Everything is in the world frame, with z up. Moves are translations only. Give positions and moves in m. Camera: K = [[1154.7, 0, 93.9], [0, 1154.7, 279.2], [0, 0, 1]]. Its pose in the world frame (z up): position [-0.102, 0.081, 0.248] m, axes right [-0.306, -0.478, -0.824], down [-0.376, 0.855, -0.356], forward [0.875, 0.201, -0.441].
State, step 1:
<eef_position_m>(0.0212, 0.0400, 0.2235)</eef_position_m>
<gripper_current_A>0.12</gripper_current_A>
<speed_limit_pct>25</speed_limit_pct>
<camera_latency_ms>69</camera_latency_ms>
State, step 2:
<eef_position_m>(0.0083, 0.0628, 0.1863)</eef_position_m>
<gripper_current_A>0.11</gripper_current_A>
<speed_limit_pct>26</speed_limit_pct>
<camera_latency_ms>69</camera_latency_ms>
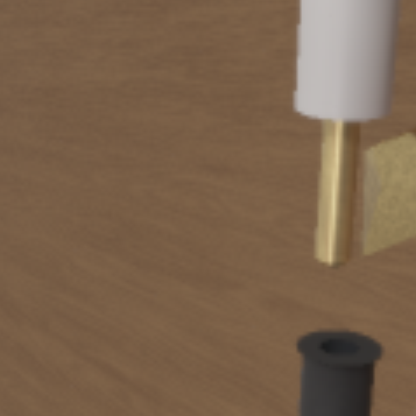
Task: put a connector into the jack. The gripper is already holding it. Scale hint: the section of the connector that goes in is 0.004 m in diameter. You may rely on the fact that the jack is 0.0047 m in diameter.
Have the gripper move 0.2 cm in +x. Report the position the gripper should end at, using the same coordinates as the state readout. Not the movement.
(0.0103, 0.0628, 0.1863)
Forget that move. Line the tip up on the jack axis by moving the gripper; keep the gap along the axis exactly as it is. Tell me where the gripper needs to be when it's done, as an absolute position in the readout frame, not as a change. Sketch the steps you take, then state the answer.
Now at (0.0083, 0.0628, 0.1863)
Move by (0.0014, -0.0012, -0.0022)
x: 0.0083 + 0.0014 = 0.0097
y: 0.0628 - 0.0012 = 0.0616
z: 0.1863 - 0.0022 = 0.1841
Answer: (0.0097, 0.0616, 0.1841)
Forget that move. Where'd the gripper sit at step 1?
(0.0212, 0.0400, 0.2235)
